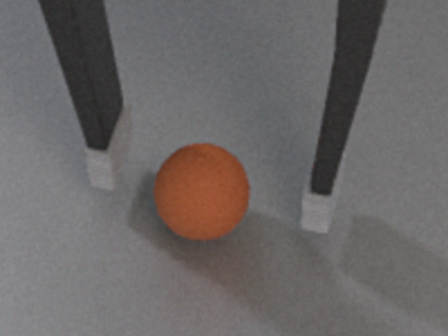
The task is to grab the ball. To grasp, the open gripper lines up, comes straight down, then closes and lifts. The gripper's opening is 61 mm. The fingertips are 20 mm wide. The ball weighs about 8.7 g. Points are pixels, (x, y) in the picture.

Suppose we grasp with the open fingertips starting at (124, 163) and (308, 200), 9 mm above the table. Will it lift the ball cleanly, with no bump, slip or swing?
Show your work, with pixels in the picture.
Way in: clear.
The fingers overlap it by 21 mm from their tips.
Width at the pads: 30 mm
Once gripped, the pads press on it head-on.
Weight: about 8.7 g
Center of mass: (201, 191), 8 mm horizontally from the middle of where it's gripped
The pads can hold that.
Answer: Yes.
